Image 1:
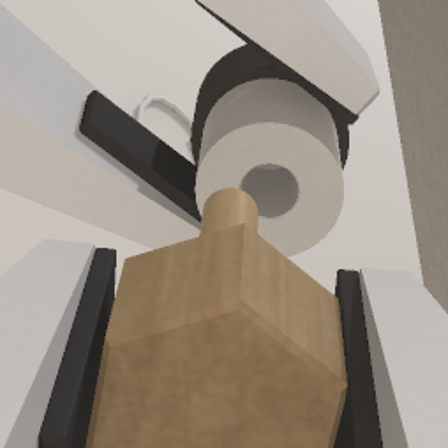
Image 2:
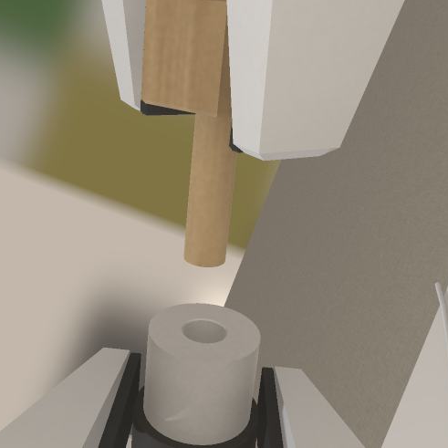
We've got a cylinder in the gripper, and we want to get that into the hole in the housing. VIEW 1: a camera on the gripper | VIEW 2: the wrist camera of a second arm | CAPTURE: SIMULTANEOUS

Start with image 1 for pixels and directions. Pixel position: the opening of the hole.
[269, 191]

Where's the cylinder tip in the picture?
[230, 213]

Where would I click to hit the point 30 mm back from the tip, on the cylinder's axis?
[215, 402]

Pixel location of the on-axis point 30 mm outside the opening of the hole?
[268, 345]

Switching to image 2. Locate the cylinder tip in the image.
[204, 258]

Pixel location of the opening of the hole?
[204, 330]

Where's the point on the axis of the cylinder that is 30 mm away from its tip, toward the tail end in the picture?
[227, 23]

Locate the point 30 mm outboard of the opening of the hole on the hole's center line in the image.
[224, 135]

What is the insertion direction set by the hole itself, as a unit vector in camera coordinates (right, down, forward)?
[-0.08, 0.94, 0.32]

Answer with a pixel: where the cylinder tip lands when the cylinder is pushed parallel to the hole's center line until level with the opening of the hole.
[195, 351]

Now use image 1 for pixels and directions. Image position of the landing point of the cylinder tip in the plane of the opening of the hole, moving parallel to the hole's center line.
[235, 153]

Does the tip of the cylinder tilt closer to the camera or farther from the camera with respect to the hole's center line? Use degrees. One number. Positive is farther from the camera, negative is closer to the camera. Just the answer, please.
0.0

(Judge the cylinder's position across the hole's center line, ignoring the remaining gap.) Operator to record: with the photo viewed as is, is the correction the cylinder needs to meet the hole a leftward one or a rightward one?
Rightward

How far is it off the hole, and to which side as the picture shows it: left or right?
4 mm to the left

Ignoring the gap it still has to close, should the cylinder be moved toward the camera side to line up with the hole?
No

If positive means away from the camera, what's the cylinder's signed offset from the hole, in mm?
-4 mm

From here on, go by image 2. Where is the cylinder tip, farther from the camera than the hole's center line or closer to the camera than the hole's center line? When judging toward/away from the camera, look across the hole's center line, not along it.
closer
